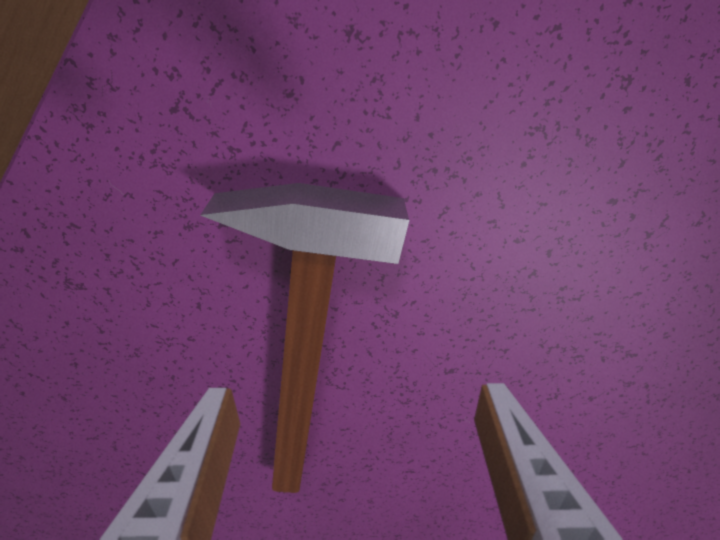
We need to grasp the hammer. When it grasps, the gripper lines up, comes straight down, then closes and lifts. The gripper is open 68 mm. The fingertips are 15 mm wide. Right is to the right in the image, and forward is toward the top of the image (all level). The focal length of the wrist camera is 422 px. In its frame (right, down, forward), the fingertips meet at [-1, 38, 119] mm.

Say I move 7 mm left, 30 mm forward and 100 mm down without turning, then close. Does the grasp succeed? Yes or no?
No

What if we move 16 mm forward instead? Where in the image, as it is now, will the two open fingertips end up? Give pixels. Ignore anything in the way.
[226, 366] and [486, 361]

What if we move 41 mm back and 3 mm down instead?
[258, 475] and [456, 471]

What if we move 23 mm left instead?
[152, 407] and [394, 403]
